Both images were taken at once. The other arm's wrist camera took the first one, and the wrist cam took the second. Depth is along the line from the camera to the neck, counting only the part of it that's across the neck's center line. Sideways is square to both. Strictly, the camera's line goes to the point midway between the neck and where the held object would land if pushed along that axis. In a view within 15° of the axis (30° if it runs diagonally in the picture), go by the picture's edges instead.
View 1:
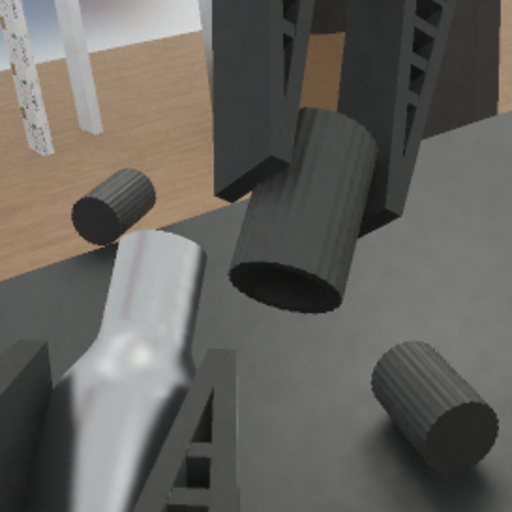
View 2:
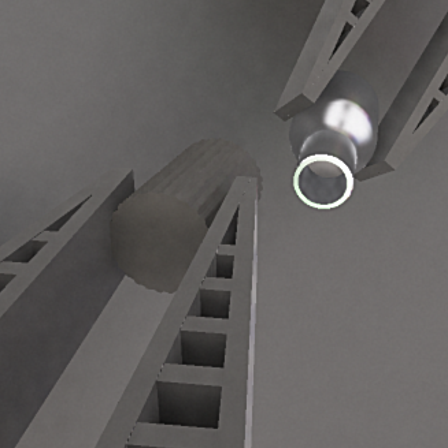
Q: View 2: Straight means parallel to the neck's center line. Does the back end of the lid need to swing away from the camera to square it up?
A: Yes

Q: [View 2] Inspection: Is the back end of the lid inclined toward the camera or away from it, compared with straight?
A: The back end is inclined 2° toward the camera.

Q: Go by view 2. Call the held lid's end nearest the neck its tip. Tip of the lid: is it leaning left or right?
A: Right.
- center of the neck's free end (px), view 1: (163, 249)
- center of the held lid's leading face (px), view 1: (285, 288)
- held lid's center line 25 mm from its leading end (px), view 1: (320, 154)
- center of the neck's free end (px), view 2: (322, 182)
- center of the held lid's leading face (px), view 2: (219, 180)
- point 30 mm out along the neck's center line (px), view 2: (303, 266)
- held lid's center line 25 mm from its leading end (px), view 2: (167, 236)
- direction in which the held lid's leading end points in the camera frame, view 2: [0.15, -0.29, 0.94]
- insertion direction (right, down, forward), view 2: [0.06, -0.37, 0.93]
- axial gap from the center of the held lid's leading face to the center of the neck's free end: 0.1 cm
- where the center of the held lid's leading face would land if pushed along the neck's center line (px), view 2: (220, 178)
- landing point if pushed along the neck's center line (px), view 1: (284, 296)
